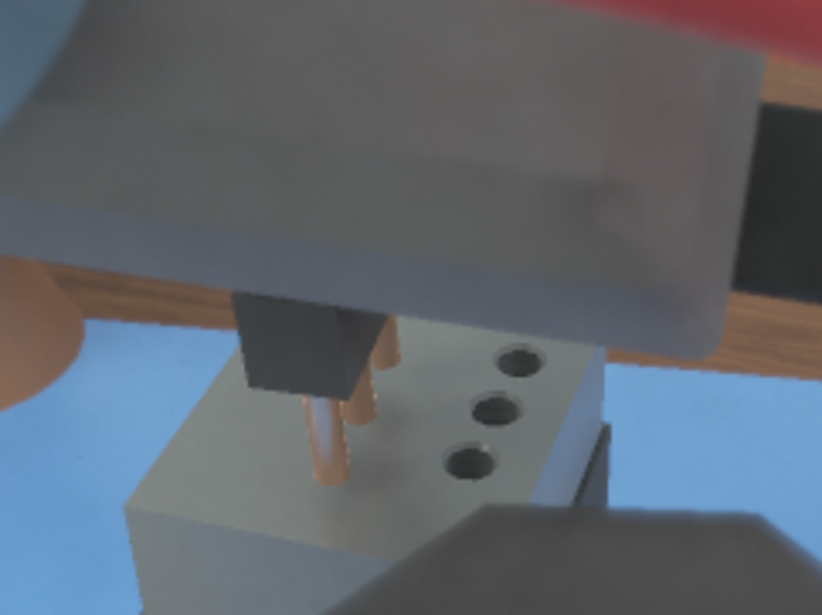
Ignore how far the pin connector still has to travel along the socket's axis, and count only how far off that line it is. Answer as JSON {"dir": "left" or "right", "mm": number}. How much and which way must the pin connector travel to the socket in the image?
{"dir": "right", "mm": 19.3}
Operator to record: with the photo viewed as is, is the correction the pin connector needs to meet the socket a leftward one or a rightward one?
Rightward
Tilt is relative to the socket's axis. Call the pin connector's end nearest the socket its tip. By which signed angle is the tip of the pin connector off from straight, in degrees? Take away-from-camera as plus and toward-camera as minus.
+3°
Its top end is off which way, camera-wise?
Toward the camera.
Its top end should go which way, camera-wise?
Away from the camera.
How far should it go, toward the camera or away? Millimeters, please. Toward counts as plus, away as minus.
-4.6 mm
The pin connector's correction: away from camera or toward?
Away from the camera.
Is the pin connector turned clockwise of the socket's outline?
No.
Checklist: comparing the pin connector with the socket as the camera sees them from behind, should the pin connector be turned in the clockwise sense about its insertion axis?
Yes
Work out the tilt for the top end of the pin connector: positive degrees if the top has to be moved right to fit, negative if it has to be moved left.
+3°
